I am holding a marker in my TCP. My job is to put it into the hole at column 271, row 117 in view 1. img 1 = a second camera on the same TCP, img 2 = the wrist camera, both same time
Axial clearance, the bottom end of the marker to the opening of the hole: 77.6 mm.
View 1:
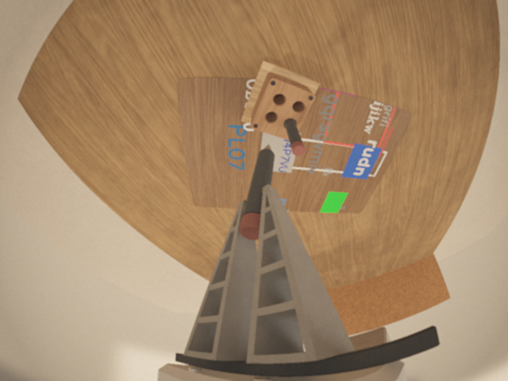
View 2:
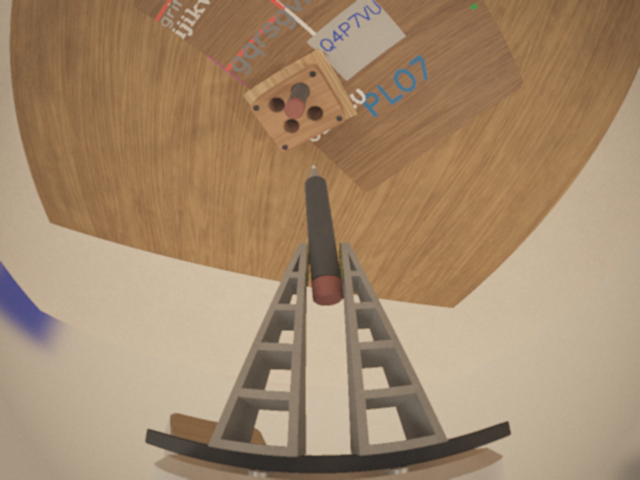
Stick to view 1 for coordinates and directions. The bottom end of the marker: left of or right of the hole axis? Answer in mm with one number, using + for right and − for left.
-6.8
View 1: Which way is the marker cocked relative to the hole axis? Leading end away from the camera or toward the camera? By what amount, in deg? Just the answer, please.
Away, 4.0°
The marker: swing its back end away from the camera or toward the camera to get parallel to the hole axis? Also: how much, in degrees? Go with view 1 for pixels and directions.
Away, 4.0°
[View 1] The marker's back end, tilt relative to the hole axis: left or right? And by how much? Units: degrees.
Left, 7.8°
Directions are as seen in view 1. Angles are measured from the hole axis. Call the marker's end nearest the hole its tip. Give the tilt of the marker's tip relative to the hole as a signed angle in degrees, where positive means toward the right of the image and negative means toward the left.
+7.8°
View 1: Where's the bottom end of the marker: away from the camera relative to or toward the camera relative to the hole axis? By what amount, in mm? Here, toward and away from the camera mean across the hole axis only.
Toward, 10.3 mm
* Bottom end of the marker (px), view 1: [268, 144]
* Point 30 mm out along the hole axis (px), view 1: [273, 128]
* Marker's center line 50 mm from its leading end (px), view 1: [261, 180]
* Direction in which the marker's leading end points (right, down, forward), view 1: [0.13, -0.67, 0.73]
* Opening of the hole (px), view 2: [314, 113]
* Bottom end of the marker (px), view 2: [313, 166]
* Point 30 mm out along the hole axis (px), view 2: [314, 124]
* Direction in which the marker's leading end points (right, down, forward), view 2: [-0.10, -0.80, 0.60]
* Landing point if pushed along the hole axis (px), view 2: [315, 126]
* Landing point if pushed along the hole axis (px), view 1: [264, 110]
